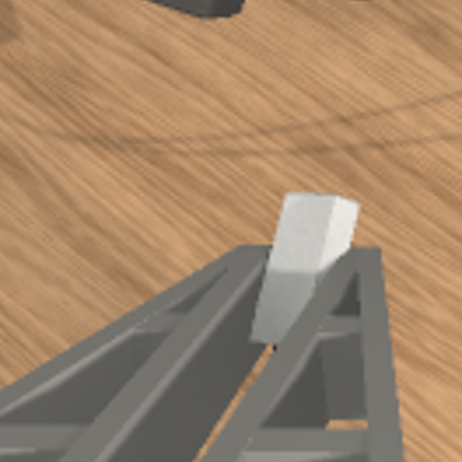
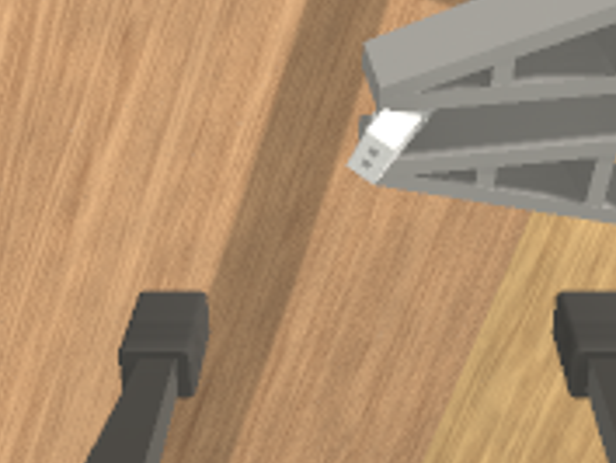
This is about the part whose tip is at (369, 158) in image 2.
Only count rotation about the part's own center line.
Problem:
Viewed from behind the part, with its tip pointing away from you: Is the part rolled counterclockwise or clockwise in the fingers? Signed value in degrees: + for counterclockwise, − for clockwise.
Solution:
20
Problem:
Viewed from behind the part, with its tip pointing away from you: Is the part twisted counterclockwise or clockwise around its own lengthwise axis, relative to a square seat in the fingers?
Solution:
Counterclockwise
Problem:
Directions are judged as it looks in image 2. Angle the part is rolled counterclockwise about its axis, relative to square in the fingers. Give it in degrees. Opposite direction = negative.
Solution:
-20
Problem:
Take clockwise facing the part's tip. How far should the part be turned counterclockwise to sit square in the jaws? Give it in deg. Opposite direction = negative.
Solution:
20
